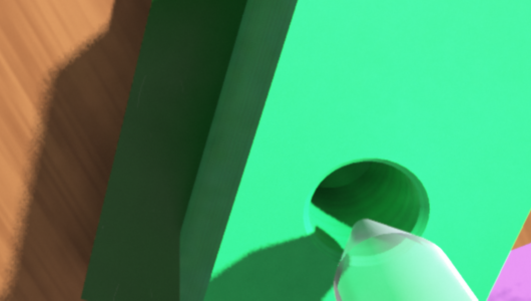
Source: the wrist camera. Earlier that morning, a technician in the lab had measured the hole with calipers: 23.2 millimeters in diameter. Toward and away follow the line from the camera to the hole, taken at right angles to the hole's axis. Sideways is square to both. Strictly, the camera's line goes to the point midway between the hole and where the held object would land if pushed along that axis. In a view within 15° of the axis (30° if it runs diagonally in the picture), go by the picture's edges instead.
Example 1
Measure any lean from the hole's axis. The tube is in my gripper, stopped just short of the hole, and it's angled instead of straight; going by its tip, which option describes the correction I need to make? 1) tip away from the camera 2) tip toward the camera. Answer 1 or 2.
2
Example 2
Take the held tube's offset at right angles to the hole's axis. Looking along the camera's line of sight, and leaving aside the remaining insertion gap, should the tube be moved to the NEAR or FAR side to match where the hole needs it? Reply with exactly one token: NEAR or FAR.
NEAR
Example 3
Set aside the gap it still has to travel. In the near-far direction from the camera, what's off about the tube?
It's too far from the camera.
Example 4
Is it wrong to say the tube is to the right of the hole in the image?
Yes
